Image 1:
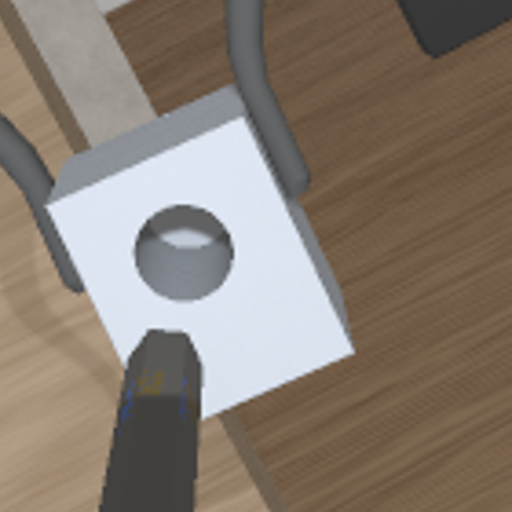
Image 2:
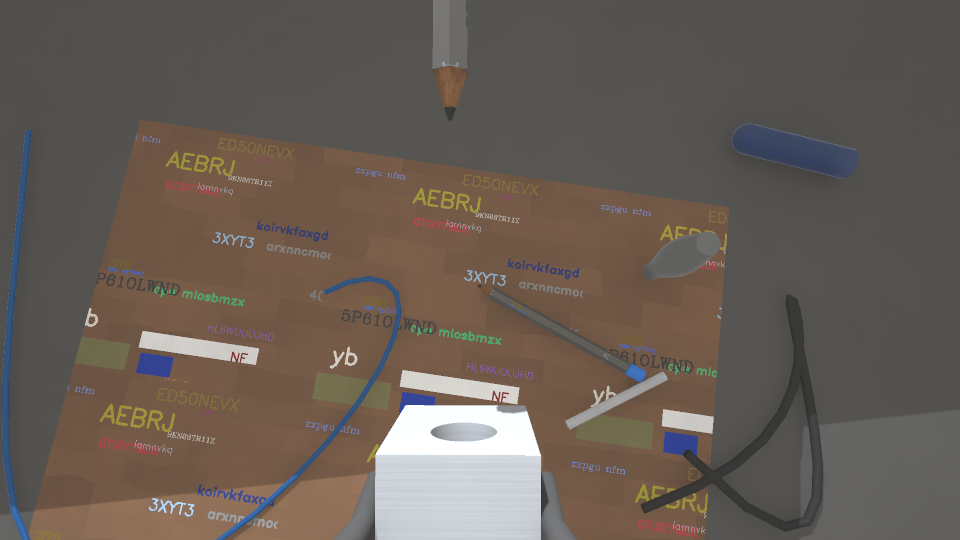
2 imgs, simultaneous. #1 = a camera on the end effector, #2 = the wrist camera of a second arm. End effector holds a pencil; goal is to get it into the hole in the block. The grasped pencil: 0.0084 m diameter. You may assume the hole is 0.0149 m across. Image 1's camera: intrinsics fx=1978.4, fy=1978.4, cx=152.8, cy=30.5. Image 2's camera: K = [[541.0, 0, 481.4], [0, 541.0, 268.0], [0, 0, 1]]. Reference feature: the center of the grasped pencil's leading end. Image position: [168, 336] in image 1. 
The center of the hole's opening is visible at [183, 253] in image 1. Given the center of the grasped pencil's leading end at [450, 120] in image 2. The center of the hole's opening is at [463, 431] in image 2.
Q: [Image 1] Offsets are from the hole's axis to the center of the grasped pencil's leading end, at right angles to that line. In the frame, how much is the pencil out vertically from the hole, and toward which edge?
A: 7.3 mm, toward the top edge

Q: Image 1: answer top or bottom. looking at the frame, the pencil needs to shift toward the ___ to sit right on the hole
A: bottom

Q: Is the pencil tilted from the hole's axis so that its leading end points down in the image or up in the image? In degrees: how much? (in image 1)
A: 0°

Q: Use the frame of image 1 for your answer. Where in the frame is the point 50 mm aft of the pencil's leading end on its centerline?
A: [148, 495]

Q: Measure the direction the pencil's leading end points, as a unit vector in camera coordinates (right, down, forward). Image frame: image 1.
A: [0.04, -0.13, 0.99]

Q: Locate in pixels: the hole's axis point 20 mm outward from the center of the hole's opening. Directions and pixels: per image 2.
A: [464, 342]

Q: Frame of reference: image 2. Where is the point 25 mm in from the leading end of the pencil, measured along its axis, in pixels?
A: [451, 3]

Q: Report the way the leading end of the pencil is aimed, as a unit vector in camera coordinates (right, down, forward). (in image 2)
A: [-0.01, 1.00, -0.01]

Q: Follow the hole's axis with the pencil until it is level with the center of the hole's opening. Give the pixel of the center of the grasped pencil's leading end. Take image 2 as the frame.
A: [448, 440]

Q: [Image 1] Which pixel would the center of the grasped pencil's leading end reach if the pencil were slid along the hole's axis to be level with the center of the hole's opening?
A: [182, 205]

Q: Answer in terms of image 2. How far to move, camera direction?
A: 6.5 mm away from the camera.

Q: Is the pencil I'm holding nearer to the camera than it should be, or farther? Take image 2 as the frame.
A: It's nearer than it should be.
